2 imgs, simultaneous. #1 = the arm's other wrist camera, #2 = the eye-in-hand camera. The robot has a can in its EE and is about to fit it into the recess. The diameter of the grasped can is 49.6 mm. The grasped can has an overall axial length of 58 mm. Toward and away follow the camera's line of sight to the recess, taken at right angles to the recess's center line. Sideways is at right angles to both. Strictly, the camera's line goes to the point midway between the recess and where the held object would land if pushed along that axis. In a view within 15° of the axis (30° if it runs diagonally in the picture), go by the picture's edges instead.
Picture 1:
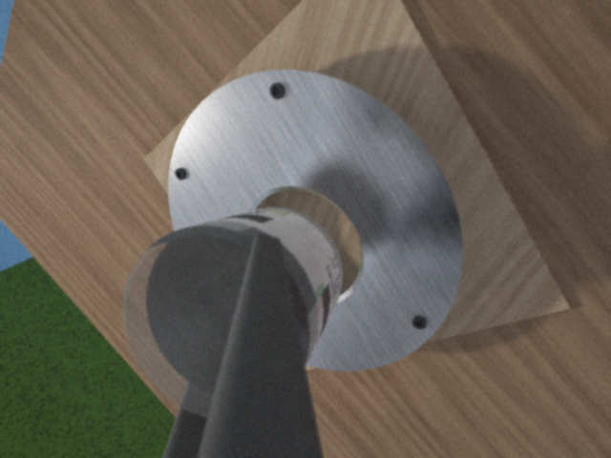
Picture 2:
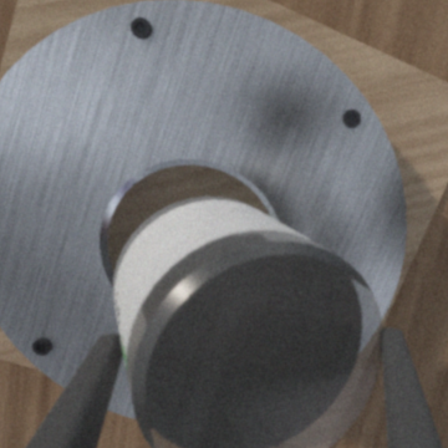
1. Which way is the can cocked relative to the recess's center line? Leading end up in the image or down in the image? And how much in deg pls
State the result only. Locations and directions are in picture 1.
Down, 2°
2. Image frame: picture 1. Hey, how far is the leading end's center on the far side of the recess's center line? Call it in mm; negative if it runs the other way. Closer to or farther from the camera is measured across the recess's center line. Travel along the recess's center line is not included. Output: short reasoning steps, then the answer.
Picture 1: leading end at (278, 271), recess at (300, 249)
Picture 2: leading end at (208, 281), recess at (193, 249)
Let g be the gap along the axis, d the offset away from picture 1's camera, and s the offset downward in picture 1
s ≈ 0.4 mm
In picture 1 it looks 11.6 mm out along the axis: 0.62 g + 0.78 d = 11.6
In picture 2 it looks 8.5 mm across the axis (right is positive): -0.87 d + 0.49 s = 8.5
Solving: g = 30.7 mm, d = -9.5 mm
Final answer: -9.5
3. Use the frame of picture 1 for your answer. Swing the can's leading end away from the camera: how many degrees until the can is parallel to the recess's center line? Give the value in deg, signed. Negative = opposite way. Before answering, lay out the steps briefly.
If it were straight, the can would be seen about 43° from end-on
It's seen about 22° from end-on
Its rear end leans 43 - 22 = 21° closer to the camera, so its leading end points farther from the camera
Final answer: -21
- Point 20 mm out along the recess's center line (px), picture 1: (278, 270)
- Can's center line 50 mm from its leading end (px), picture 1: (221, 318)
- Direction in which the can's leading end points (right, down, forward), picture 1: [0.24, -0.15, 0.96]
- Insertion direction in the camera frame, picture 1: [0.44, -0.40, 0.80]
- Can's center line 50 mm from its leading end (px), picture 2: (262, 355)
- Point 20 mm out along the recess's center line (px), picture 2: (181, 266)
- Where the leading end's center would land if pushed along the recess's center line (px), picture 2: (222, 253)
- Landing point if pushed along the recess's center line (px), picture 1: (312, 238)
